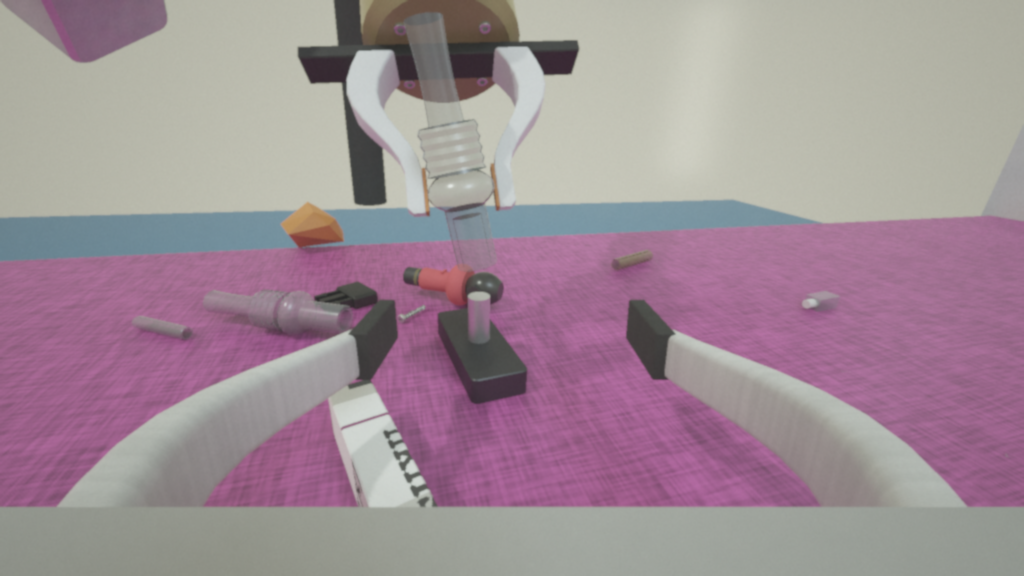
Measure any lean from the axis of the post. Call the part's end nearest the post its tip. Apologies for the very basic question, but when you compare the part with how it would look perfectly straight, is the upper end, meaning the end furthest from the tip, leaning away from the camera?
Yes

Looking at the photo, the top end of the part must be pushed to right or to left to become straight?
right

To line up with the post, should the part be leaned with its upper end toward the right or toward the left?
Its upper end should be leaned toward the right.

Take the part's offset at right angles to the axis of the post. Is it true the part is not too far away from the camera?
Yes

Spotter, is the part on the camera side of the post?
Yes
